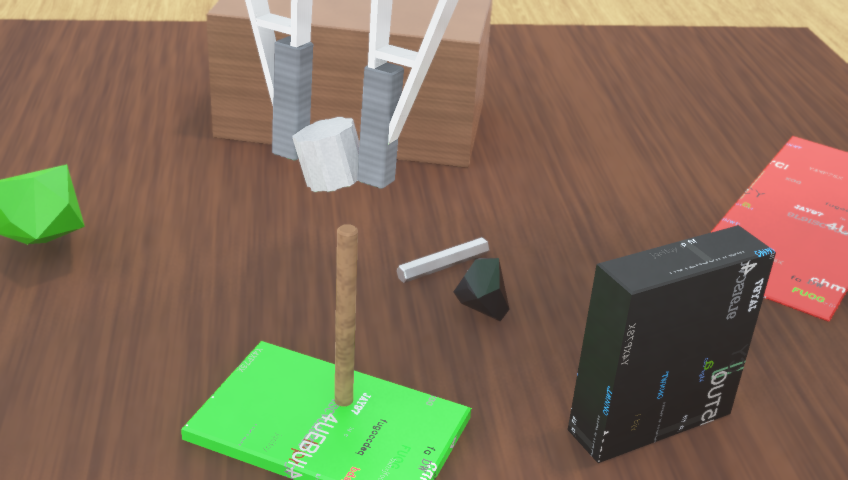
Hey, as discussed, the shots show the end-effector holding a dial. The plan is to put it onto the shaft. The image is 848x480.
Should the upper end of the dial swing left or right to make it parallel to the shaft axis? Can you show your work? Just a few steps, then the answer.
Lower end at [337, 179]
10 mm back along its center line: [328, 147]
If it were straight, that would be at [338, 148]
The difference has a component of 10.0 px left
At about 3.57 px/mm, that's 10.0 / 3.57 = 2.8 mm
Its upper end leans asin(2.8 / 10) = 16° that way, so its lower end points right
Answer: Right
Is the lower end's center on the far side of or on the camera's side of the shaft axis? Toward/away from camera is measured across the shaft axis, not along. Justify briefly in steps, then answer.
Lower end at [337, 179], shaft at [347, 228]
Gap along the axis ≈ 10.1 mm
Pushed straight on, it lands at [337, 209]
Its miss has a component of 18.9 px away from the camera
Scale that way ≈ 1.83 px/mm
Offset = 18.9 / 1.83 = 10.3 mm
Answer: Far side
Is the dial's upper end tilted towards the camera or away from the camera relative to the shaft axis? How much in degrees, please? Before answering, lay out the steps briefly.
Lower end at [337, 179]
10 mm back along its center line: [328, 147]
If it were straight, that would be at [338, 148]
The difference has a component of 2.4 px away from the camera
At about 1.67 px/mm, that's 2.4 / 1.67 = 1.4 mm
Its upper end leans asin(1.4 / 10) = 8° that way, so its lower end points towards the camera
Answer: 8° away
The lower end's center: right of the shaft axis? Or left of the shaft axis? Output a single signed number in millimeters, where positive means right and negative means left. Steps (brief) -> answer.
Lower end at [337, 179], shaft at [347, 228]
Gap along the axis ≈ 10.1 mm
Pushed straight on, it lands at [337, 209]
Its miss has a component of 10.8 px left
Scale that way ≈ 3.5 px/mm
Offset = 10.8 / 3.5 = 3.1 mm
Answer: -3.1
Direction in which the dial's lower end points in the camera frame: [0.23, 0.88, 0.41]
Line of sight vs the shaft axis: 58°
